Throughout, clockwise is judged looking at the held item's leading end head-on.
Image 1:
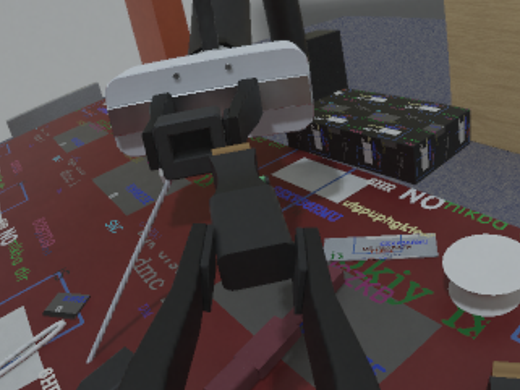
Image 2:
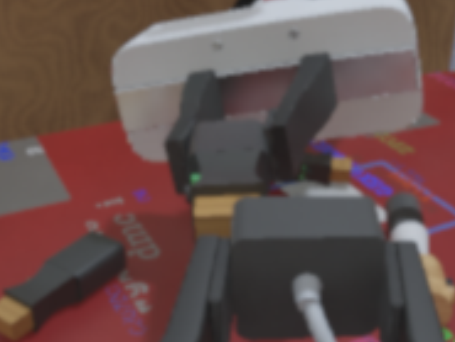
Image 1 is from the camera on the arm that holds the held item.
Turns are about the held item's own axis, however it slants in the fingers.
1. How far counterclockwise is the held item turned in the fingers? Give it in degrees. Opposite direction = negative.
-9
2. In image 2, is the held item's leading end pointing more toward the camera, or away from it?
Toward
